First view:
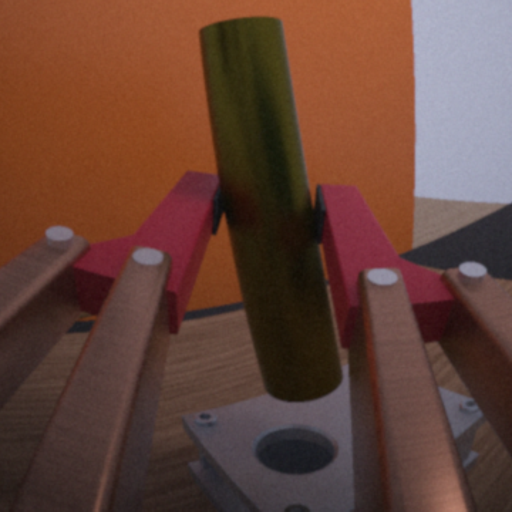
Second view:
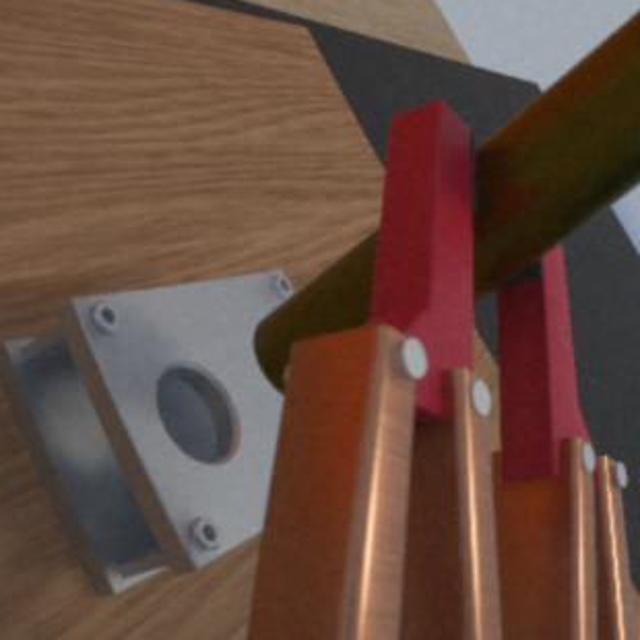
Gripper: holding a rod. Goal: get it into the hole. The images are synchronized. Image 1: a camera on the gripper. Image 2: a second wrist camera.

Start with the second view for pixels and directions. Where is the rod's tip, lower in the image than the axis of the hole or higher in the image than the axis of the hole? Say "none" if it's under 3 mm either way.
none

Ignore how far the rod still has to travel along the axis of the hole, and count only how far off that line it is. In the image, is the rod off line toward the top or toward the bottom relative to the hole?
Toward the top

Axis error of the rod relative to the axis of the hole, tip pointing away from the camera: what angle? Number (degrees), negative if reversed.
9
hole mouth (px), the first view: (295, 448)
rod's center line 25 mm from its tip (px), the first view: (287, 305)
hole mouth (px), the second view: (199, 412)
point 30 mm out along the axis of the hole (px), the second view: (305, 360)
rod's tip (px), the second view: (296, 358)

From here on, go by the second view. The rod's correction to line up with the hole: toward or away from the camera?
Toward

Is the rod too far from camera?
Yes
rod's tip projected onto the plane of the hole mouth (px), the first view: (301, 442)
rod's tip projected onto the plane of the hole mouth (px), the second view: (205, 404)
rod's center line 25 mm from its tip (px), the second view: (381, 298)

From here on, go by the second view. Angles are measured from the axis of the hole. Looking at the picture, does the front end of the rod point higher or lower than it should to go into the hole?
lower

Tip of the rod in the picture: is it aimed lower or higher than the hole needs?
lower
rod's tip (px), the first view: (303, 379)
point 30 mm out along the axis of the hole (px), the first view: (297, 375)

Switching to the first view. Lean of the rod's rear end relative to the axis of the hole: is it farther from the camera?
no
